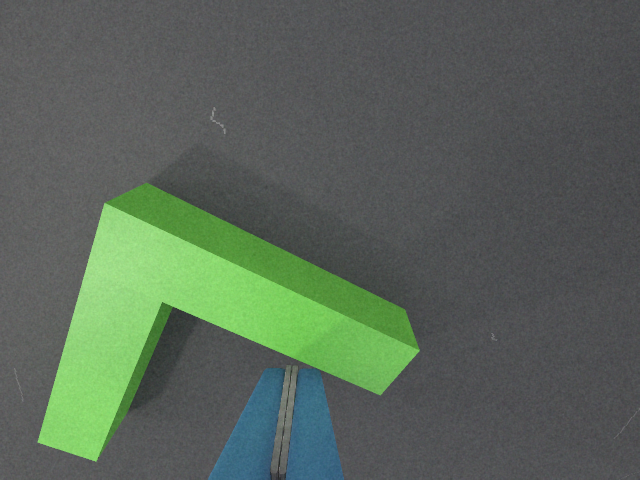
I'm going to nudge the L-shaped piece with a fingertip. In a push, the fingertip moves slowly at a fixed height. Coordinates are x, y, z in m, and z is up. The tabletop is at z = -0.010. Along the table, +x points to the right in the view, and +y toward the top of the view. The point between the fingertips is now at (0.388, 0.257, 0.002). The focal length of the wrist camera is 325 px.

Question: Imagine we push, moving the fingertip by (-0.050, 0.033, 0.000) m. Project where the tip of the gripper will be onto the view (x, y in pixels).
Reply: (91, 286)

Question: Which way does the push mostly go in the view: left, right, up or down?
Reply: left

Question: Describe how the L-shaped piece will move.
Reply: It slides along with almost no turn.

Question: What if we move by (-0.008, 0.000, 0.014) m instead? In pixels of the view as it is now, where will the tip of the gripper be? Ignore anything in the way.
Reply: (257, 429)

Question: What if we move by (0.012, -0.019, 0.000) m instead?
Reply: (332, 428)

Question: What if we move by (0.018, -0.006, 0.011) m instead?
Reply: (356, 436)

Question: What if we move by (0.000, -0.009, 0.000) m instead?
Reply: (294, 405)
